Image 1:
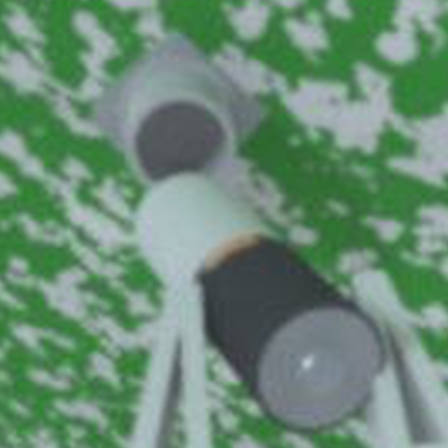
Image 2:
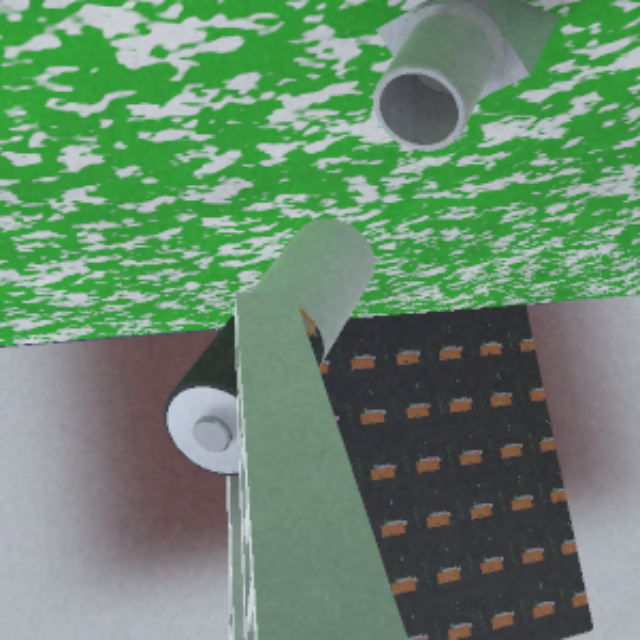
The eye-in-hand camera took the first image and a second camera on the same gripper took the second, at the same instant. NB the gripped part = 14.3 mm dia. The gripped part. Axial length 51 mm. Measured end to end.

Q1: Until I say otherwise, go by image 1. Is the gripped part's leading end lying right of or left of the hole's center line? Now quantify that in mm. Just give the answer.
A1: 0 mm
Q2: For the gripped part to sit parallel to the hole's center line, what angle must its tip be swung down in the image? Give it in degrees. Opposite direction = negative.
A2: 0
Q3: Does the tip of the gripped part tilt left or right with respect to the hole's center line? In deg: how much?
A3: left, 14°
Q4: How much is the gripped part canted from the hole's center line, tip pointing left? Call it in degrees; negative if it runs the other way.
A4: 14
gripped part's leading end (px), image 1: (186,224)
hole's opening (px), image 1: (181,146)
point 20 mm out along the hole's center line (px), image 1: (183,177)
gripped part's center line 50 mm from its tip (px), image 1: (320,369)
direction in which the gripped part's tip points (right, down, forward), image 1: [-0.33, -0.33, 0.88]
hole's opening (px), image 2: (418,110)
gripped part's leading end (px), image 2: (332,258)
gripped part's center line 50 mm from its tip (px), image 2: (214,431)
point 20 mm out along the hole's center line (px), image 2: (384,169)
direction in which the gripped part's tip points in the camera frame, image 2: [0.35, -0.49, 0.79]
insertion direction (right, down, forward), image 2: [0.40, -0.67, 0.62]
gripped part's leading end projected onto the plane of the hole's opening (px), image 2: (417,109)
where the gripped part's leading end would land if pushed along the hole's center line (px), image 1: (181,145)
